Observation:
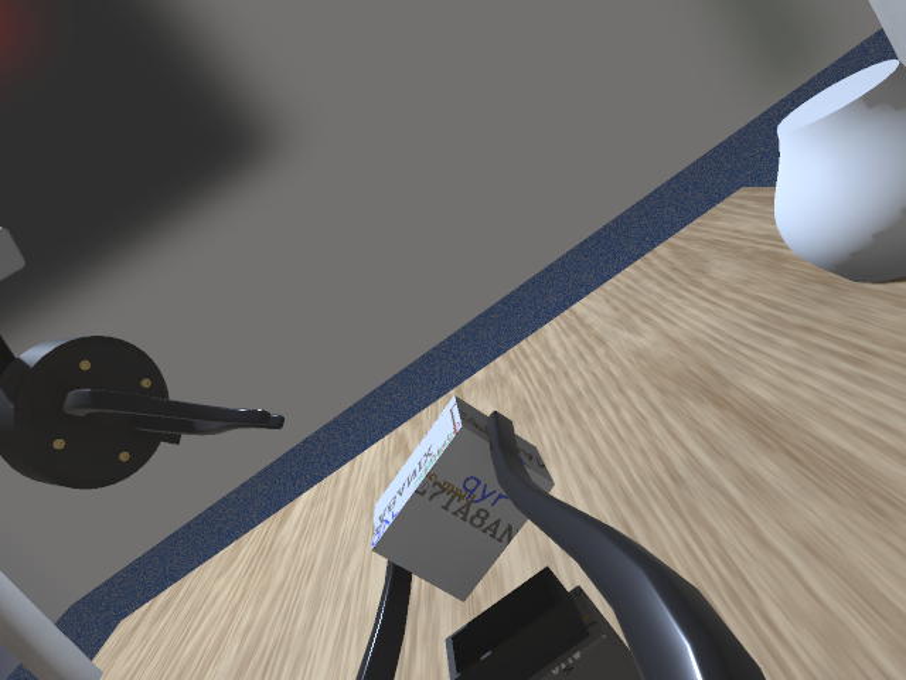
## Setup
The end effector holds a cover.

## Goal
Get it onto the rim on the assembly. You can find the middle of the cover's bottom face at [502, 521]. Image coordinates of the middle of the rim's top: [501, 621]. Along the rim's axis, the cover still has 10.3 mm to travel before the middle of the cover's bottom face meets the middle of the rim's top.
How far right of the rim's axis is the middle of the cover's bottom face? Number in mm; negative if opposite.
15

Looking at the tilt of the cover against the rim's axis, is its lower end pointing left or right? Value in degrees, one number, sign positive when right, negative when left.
19.1

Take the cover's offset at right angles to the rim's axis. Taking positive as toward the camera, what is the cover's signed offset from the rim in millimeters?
-15 mm

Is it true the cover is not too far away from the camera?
No

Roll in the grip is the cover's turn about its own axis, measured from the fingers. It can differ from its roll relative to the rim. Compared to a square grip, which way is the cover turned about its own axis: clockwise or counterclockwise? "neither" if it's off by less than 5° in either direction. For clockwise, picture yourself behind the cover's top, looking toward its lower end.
counterclockwise

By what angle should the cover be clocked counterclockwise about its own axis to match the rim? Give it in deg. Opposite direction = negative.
3.1

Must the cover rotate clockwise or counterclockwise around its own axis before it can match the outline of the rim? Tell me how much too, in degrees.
counterclockwise, 3.1°

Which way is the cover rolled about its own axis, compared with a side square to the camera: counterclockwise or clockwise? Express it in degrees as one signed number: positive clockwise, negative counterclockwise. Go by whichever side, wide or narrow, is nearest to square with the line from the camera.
21.4
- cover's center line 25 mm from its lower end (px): [418, 471]
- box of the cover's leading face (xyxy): [457, 447, 555, 602]
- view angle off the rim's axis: 56.8°
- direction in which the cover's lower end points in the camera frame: [0.82, 0.54, 0.20]
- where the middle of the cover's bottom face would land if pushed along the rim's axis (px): [526, 551]
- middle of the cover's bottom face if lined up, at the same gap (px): [474, 588]
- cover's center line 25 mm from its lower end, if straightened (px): [442, 445]
